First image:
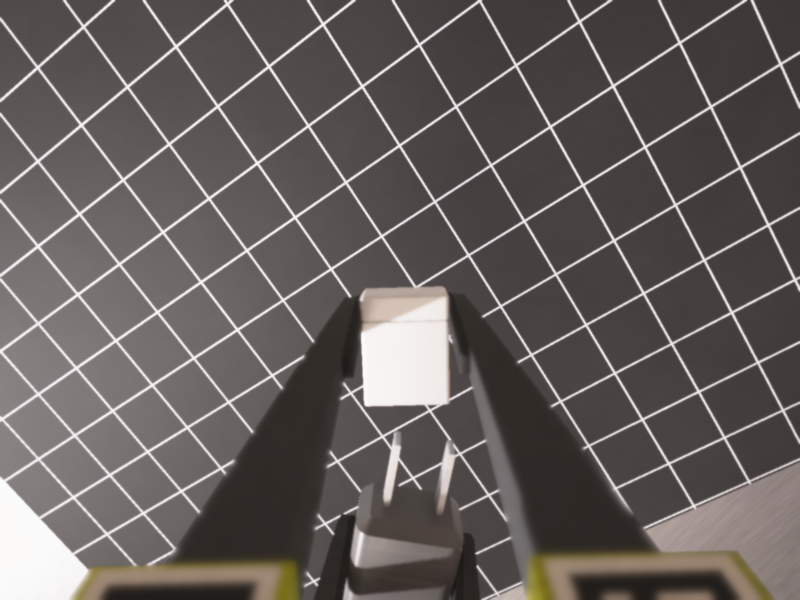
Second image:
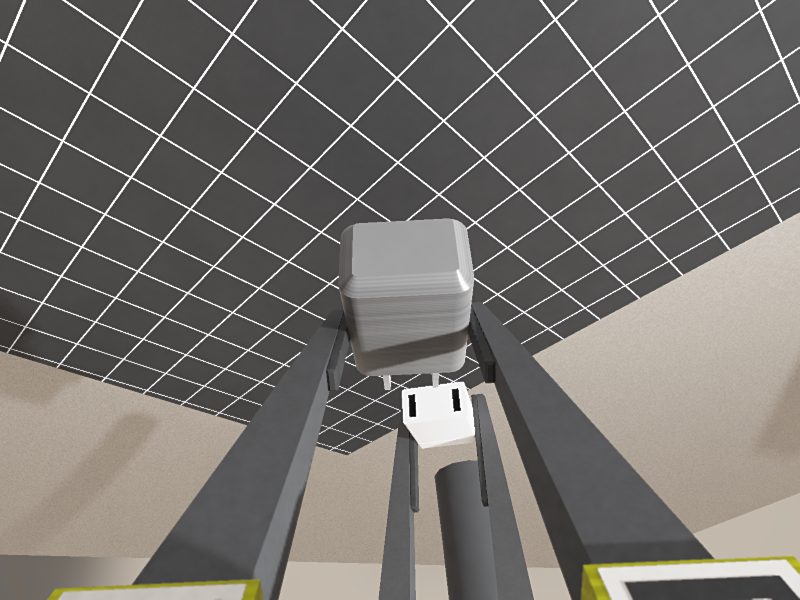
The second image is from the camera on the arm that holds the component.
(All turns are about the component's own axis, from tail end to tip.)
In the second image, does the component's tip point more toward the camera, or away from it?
Away

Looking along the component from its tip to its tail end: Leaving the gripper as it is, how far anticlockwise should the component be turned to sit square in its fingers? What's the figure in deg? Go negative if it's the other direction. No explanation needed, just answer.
0.0
